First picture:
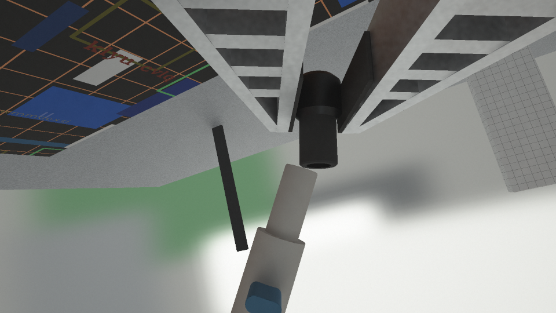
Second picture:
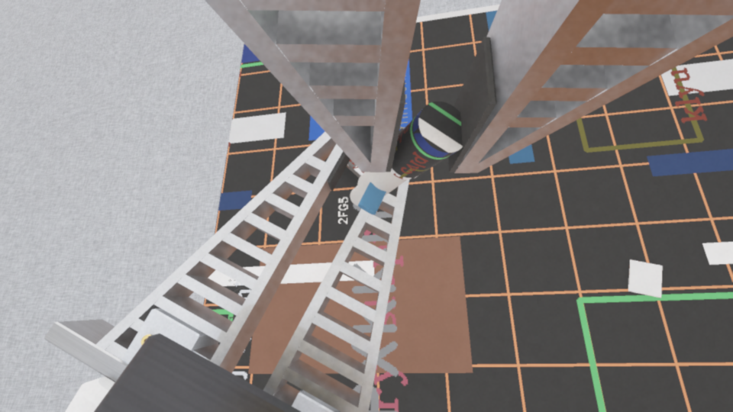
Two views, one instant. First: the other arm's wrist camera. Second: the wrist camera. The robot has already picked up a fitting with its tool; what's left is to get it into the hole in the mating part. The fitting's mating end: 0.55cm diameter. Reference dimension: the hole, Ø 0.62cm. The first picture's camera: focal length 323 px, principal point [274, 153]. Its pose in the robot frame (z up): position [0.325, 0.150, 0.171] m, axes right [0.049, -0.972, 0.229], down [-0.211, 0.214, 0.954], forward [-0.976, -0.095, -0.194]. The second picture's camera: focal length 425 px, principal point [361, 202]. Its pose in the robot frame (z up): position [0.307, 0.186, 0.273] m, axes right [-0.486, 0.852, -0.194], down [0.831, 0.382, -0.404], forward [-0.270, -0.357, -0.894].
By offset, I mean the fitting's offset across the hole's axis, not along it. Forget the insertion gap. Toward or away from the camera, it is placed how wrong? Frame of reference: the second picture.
Too much toward the camera

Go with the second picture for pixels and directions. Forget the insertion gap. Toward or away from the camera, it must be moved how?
Away from the camera

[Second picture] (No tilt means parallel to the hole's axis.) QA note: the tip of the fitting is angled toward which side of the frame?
Left

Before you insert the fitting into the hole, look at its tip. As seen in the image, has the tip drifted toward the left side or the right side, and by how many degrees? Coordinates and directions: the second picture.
The left side, 18 degrees

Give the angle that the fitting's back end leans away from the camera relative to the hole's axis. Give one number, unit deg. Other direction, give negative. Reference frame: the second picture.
0

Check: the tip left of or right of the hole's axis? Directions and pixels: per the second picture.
left

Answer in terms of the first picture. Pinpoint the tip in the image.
[301, 168]

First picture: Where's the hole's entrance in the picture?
[318, 165]

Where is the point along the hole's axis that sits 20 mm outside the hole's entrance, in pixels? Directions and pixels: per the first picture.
[320, 247]

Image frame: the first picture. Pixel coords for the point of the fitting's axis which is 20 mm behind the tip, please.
[264, 290]

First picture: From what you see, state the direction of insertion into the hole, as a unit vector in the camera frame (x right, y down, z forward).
[0.01, -0.97, 0.23]

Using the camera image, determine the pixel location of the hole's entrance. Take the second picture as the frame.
[380, 117]

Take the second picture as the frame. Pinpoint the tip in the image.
[358, 197]

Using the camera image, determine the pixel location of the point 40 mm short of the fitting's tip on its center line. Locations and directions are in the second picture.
[421, 145]

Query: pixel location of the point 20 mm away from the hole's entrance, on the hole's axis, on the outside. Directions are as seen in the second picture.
[383, 82]

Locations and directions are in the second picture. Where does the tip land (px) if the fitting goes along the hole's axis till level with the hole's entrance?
[358, 203]

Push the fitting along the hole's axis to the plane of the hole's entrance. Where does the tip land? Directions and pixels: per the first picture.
[301, 132]
